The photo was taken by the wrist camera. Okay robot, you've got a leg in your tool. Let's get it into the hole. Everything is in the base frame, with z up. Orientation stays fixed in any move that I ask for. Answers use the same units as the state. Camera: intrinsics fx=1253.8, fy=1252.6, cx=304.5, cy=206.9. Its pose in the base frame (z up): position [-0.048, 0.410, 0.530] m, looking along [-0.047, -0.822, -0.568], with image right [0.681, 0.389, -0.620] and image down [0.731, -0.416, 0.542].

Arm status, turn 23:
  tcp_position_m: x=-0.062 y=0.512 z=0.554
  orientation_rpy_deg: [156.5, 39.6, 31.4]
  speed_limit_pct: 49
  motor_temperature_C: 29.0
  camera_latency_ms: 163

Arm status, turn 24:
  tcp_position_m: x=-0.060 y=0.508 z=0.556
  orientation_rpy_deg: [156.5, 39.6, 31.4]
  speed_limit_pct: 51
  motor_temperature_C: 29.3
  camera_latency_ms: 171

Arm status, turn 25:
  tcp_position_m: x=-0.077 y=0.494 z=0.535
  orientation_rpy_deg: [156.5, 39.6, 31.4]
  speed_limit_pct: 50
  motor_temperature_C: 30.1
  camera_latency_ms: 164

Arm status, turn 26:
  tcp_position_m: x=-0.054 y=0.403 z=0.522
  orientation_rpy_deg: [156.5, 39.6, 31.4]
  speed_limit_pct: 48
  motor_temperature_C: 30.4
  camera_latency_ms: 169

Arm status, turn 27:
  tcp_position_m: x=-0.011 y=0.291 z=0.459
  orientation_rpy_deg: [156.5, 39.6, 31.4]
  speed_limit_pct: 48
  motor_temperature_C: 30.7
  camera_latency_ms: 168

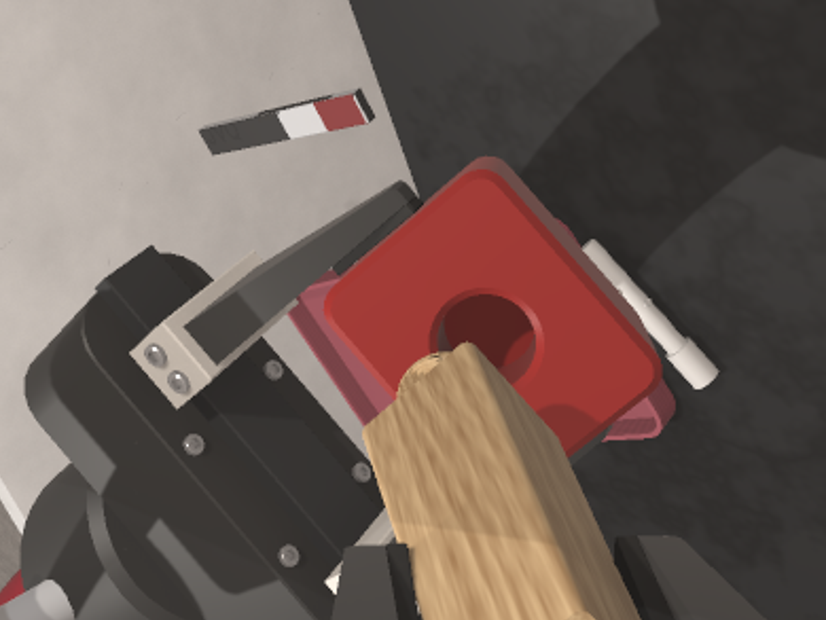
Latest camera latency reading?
168 ms
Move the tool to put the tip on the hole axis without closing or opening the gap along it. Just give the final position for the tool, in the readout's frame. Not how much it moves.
x=-0.010 y=0.296 z=0.454
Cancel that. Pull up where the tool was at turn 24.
x=-0.060 y=0.508 z=0.556
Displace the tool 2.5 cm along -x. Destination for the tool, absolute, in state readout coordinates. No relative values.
x=-0.036 y=0.291 z=0.459
